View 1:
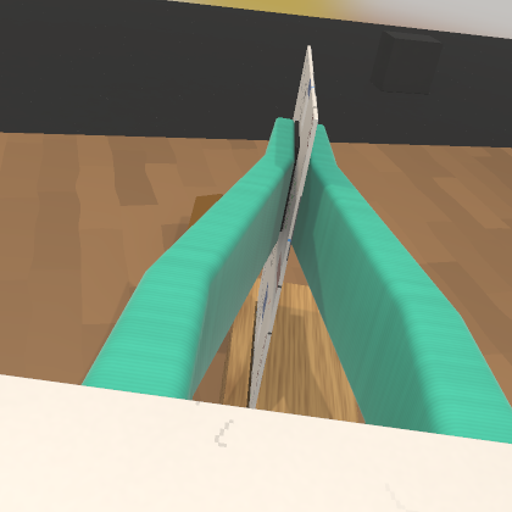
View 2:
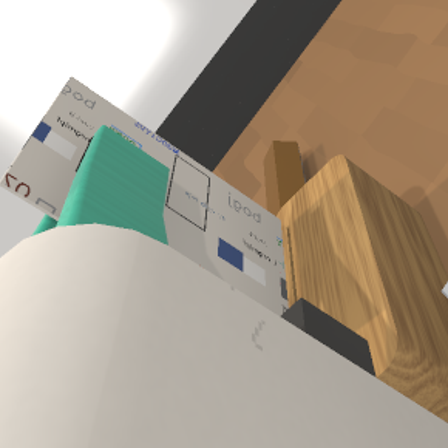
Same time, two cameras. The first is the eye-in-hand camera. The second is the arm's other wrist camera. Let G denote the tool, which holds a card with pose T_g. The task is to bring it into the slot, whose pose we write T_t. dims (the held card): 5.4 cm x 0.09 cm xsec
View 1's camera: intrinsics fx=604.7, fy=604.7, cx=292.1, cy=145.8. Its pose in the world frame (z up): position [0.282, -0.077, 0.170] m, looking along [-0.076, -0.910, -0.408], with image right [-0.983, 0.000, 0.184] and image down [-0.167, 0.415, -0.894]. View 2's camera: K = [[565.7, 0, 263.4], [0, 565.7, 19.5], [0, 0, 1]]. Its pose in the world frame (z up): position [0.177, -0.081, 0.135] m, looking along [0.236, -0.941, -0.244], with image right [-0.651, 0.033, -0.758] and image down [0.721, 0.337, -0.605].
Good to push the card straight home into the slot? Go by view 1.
Yes. It's lined up and straight, so guide it straight in.
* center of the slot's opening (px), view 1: (252, 360)
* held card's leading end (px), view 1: (255, 350)
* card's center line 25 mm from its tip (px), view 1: (269, 282)
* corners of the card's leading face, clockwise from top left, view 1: (258, 295), (260, 295), (251, 423), (247, 423)
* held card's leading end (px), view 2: (285, 281)
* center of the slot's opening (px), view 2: (294, 287)
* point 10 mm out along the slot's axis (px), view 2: (269, 271)
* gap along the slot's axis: 3.8 mm
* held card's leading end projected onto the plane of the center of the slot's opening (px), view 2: (294, 287)
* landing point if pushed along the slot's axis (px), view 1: (253, 360)
